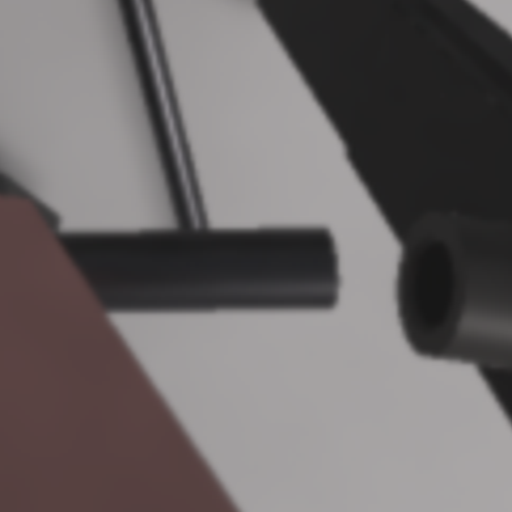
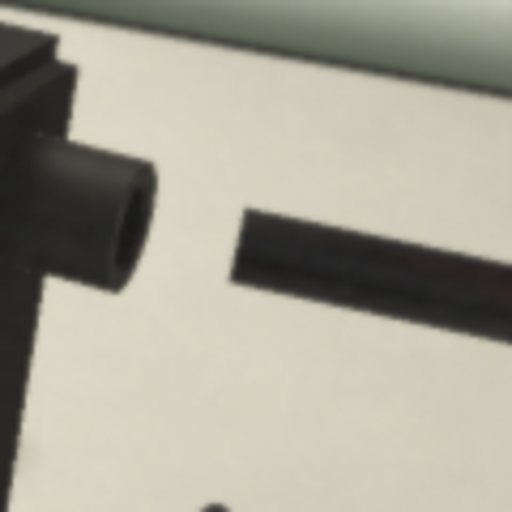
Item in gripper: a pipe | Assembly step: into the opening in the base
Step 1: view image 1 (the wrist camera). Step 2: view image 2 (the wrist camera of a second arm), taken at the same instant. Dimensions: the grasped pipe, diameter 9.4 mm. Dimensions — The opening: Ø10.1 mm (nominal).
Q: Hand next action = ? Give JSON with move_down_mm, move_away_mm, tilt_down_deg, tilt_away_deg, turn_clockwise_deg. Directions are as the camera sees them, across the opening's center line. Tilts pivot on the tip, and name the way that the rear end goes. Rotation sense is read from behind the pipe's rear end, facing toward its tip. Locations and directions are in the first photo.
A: {"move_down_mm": 0.1, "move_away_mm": 2.0, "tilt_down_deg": -9, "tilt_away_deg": -8, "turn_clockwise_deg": 0}
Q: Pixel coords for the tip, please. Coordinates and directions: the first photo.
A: [328, 267]
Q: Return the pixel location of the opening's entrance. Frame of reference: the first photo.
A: [428, 283]
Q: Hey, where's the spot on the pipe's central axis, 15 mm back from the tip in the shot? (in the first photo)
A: [197, 270]
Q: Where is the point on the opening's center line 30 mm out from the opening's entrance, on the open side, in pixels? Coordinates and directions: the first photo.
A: [181, 246]
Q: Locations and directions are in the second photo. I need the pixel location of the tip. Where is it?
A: [236, 245]
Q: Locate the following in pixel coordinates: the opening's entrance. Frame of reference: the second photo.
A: [133, 227]
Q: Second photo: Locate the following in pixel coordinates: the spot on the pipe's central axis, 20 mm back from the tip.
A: [404, 281]
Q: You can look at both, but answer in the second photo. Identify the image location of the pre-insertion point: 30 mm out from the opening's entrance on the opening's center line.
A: [374, 291]
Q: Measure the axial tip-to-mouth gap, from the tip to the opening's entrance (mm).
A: 13.2
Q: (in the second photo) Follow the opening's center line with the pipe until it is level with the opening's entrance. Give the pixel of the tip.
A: [132, 217]
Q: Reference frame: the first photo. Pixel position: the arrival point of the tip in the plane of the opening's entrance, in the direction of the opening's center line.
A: [437, 283]
